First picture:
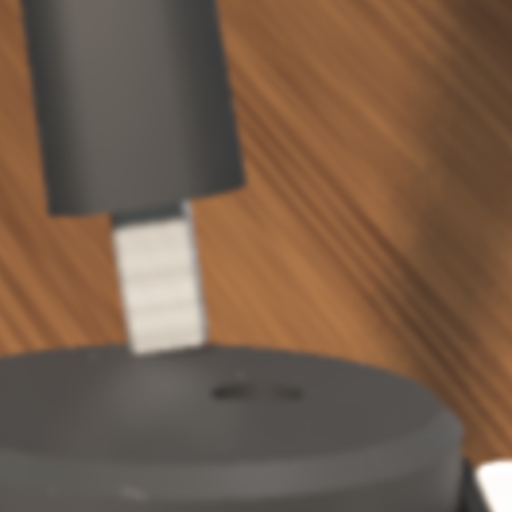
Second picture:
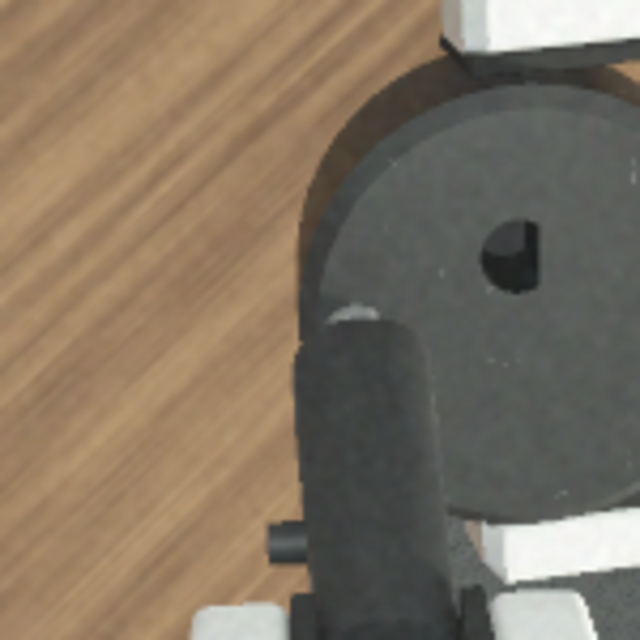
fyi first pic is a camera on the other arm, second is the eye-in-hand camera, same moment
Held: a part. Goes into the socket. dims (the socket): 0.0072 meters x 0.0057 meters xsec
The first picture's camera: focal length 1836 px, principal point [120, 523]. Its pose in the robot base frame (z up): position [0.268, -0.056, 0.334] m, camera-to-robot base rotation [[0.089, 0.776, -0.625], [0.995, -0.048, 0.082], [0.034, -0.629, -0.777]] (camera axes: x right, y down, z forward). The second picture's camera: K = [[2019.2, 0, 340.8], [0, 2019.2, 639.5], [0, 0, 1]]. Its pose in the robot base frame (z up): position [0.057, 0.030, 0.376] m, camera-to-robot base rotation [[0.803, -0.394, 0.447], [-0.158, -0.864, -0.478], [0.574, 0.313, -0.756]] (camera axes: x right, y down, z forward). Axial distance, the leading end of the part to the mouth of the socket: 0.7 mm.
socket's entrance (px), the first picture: [257, 393]
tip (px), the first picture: [169, 343]
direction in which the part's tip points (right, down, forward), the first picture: [0.15, 0.94, 0.30]
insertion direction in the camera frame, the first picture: [0.00, 0.95, 0.30]
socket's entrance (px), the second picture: [518, 256]
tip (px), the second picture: [356, 336]
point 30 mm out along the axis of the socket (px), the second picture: [556, 362]
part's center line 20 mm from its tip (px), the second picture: [366, 442]
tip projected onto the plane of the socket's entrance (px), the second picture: [355, 334]
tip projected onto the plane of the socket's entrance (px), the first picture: [169, 351]
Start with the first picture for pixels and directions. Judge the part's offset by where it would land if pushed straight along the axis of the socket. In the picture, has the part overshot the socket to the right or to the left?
It has overshot to the left.
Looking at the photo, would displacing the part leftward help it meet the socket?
No
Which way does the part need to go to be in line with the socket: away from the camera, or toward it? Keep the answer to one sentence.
It needs to go toward the camera.
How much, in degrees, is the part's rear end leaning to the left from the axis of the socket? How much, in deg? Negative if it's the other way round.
9.0
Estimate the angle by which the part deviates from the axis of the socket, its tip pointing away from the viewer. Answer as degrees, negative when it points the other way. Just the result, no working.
0.6
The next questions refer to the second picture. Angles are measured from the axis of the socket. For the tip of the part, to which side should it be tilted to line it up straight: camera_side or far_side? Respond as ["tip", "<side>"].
["tip", "far_side"]
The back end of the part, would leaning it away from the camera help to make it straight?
No
